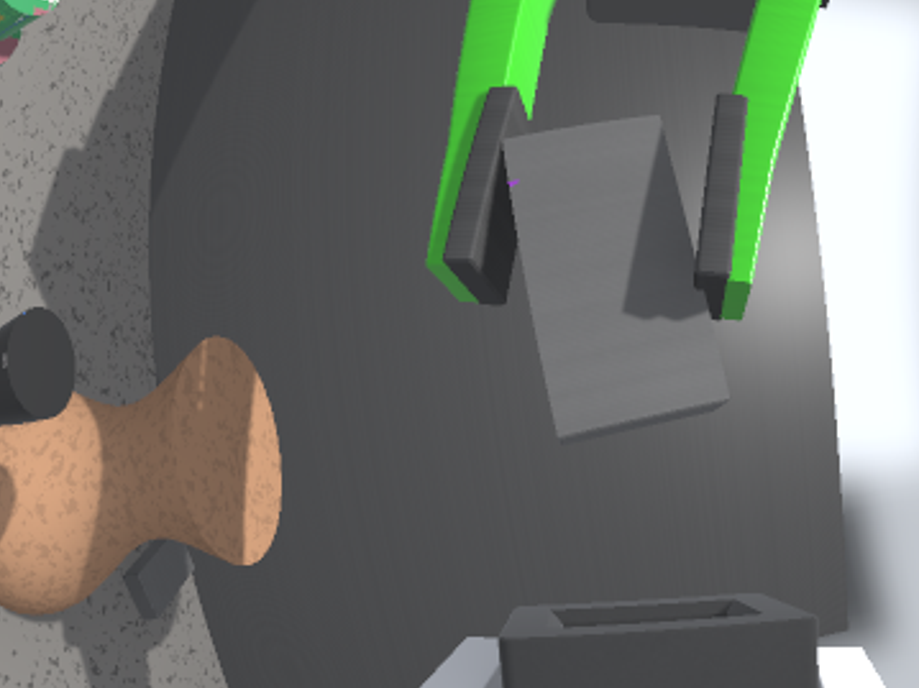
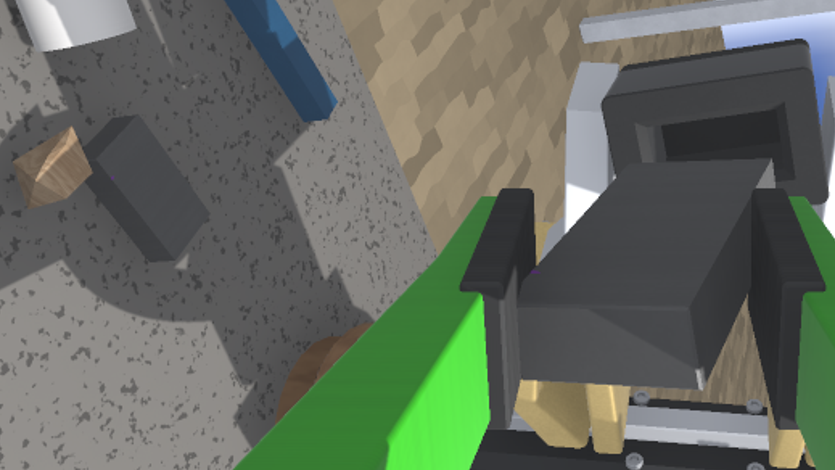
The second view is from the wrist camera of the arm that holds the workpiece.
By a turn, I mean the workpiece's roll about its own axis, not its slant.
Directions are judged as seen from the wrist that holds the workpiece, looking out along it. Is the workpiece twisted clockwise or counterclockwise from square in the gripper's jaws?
Counterclockwise

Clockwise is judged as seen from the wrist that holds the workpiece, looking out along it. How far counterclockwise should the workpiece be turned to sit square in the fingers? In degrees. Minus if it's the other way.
-10
